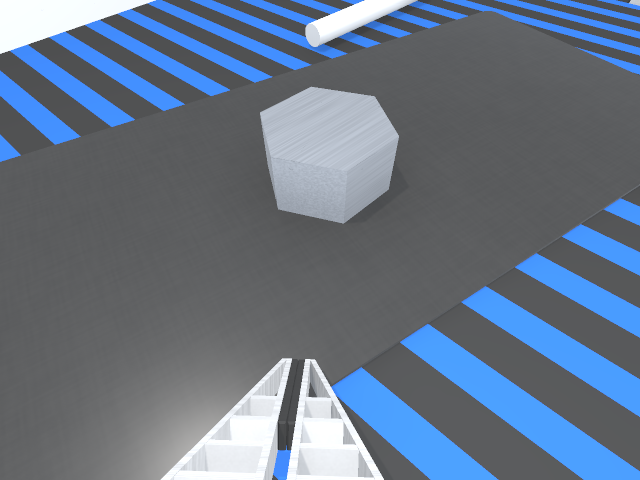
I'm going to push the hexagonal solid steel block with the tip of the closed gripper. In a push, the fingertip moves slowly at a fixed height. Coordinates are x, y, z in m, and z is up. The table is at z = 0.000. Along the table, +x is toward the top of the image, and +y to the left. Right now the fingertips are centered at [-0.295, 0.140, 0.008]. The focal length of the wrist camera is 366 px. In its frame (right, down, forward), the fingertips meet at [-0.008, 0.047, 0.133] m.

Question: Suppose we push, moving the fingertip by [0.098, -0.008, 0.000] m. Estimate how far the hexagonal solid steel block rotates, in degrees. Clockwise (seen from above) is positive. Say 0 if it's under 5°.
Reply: 0
